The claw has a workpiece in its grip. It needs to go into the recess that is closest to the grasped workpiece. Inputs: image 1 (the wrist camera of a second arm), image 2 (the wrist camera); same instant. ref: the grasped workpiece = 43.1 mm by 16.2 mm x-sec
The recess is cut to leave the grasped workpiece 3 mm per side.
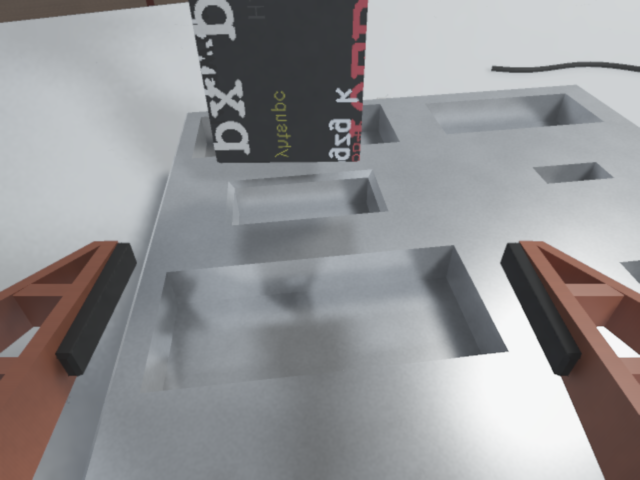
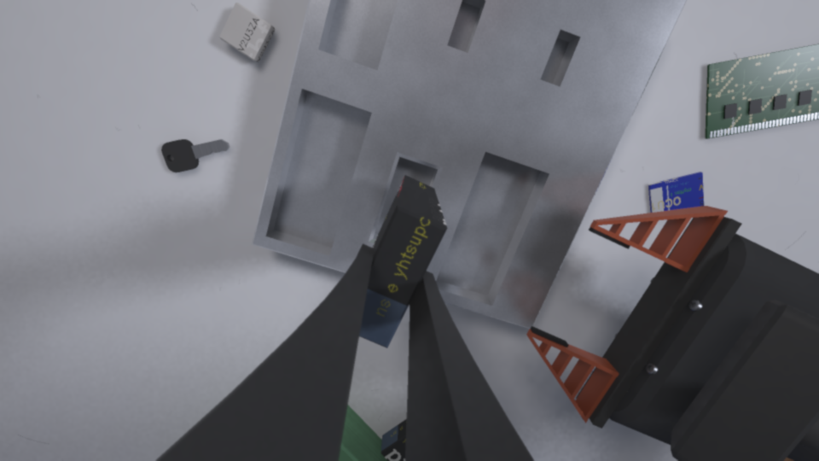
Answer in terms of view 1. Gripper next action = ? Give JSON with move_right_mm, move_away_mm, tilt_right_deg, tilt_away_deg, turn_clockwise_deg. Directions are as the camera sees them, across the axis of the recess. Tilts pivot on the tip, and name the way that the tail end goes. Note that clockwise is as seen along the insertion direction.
{"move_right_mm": 3.7, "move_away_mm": -0.1, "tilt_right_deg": -1, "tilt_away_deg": -2, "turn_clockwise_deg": -6}

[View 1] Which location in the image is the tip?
[289, 151]

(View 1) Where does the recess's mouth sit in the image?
[304, 195]

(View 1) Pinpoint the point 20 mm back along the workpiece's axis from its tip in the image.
[286, 88]

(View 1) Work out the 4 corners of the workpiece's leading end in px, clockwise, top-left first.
[228, 142], [353, 140], [356, 161], [220, 163]

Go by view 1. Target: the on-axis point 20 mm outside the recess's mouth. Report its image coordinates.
[300, 142]

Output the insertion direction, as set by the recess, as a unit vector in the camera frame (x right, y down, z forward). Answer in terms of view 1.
[0.03, 0.75, 0.66]

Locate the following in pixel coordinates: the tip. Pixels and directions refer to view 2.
[402, 219]

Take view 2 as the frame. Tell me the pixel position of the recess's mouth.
[404, 205]

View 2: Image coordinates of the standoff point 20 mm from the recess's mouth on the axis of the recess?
[404, 214]

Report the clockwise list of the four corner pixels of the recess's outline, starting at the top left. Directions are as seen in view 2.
[399, 156], [438, 169], [409, 251], [372, 239]

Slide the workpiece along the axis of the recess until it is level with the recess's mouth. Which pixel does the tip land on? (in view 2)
[402, 211]

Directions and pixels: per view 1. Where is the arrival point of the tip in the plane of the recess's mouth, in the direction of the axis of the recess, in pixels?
[293, 196]

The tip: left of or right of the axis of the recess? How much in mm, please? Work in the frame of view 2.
1.4 mm left

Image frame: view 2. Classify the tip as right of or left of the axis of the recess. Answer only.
Left

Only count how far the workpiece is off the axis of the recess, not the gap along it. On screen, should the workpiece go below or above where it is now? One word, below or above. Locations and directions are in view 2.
above

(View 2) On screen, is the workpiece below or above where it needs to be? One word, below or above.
below
